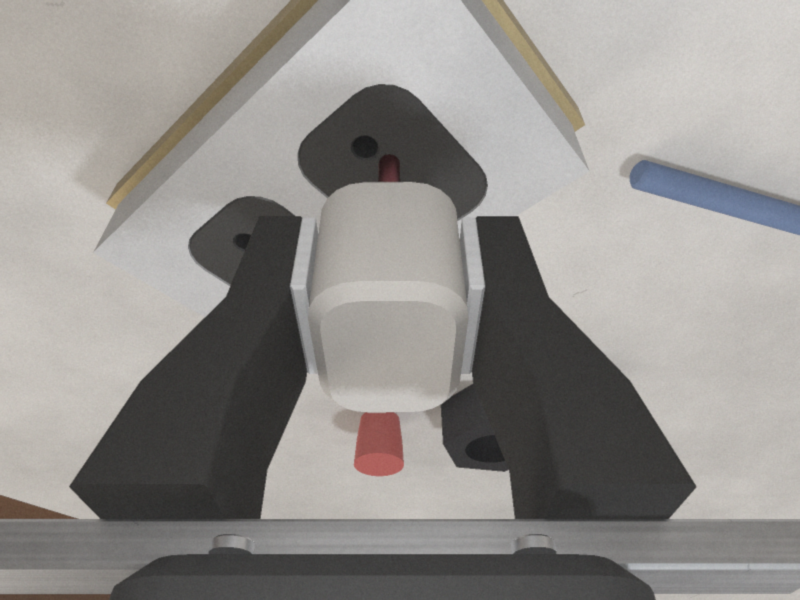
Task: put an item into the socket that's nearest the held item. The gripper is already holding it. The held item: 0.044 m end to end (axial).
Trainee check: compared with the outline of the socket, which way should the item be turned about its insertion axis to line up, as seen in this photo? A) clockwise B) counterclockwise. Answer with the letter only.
B
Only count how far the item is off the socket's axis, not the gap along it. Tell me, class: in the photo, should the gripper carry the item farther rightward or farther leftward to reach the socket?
It should carry it farther rightward.
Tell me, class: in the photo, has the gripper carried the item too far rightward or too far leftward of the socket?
It has carried it too far leftward.
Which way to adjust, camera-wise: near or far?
Near.
